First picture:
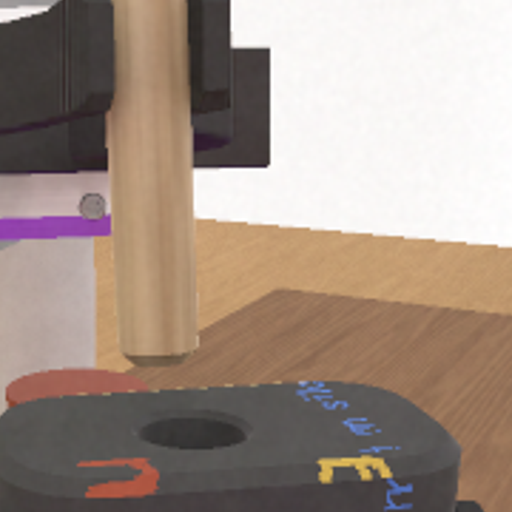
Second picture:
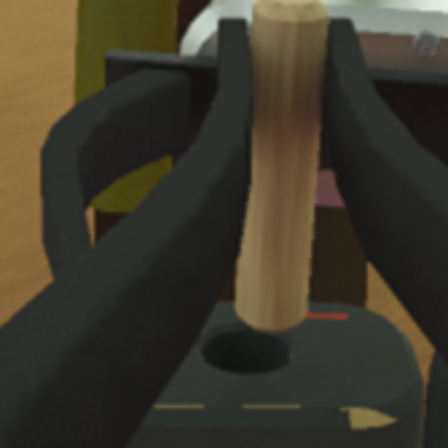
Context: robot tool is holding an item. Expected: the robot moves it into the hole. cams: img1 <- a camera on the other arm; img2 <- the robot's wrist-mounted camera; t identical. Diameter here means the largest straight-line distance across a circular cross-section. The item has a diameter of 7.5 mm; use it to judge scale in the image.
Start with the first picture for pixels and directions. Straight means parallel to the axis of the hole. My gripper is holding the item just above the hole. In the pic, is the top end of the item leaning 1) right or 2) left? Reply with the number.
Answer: 2
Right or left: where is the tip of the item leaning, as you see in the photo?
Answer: right
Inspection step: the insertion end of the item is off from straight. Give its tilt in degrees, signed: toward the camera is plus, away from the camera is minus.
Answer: 5°
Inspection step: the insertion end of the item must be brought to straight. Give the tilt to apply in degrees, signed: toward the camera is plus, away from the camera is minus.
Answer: -5°
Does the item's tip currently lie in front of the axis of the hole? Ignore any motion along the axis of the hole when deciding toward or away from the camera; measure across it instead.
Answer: No
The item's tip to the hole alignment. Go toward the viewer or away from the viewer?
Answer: Toward
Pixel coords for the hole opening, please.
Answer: [191, 428]
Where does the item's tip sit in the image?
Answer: [158, 362]
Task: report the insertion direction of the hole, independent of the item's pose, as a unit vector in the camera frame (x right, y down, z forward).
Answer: [0.00, 0.94, 0.35]
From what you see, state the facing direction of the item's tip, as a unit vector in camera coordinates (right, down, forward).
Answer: [0.06, 0.96, 0.26]
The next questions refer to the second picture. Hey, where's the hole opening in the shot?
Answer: [246, 346]
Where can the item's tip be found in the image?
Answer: [270, 319]
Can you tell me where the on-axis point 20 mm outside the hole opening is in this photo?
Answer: [249, 170]
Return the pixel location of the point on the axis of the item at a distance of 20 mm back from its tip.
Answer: [281, 144]
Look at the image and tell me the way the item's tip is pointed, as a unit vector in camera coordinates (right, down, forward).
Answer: [-0.04, 0.97, 0.25]
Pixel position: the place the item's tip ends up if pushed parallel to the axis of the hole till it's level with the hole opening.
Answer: [269, 366]
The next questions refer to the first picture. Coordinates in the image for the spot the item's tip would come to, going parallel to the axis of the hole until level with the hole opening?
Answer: [157, 416]
